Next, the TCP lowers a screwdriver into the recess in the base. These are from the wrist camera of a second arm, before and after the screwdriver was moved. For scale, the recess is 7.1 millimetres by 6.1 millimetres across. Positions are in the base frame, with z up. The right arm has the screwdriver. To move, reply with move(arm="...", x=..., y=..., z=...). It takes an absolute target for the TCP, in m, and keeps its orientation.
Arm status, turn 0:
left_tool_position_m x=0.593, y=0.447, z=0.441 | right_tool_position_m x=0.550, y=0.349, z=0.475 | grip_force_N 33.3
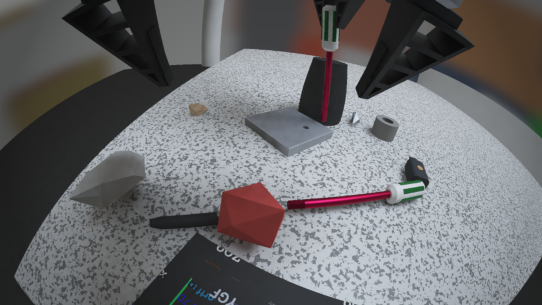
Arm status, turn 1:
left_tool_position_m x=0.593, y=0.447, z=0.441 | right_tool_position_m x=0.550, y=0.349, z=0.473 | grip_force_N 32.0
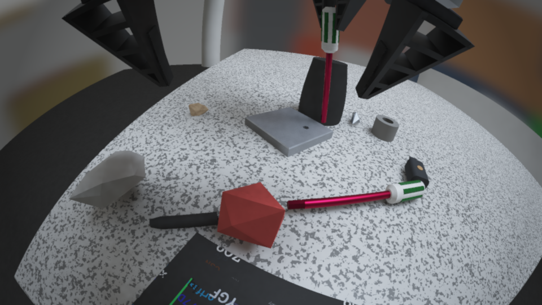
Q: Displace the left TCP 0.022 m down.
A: move(arm="left", x=0.593, y=0.447, z=0.419)
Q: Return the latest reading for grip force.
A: 32.0 N
